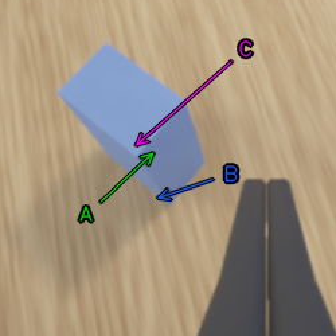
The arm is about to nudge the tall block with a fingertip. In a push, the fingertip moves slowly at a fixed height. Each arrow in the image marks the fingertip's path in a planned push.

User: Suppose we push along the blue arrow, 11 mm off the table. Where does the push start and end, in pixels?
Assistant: From (212, 179) to (158, 197)

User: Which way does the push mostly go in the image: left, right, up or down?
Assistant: left

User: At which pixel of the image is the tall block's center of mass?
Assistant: (141, 131)

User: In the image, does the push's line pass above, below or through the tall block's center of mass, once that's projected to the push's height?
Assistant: Below it

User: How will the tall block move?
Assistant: It slides, and turns clockwise by about 25° (seen from above).
